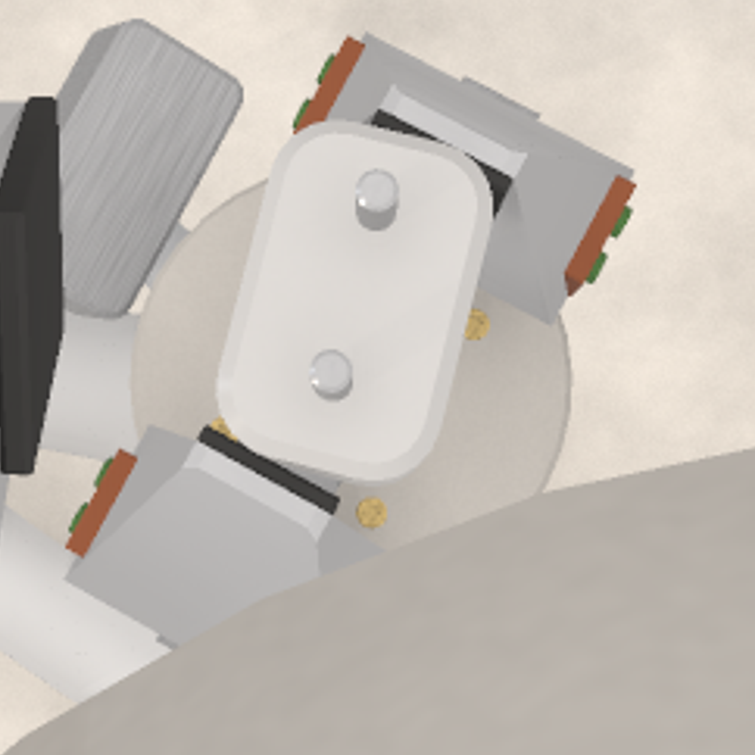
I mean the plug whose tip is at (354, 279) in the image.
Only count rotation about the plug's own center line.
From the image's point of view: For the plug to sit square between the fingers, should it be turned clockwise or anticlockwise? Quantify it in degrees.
Clockwise, 14 degrees
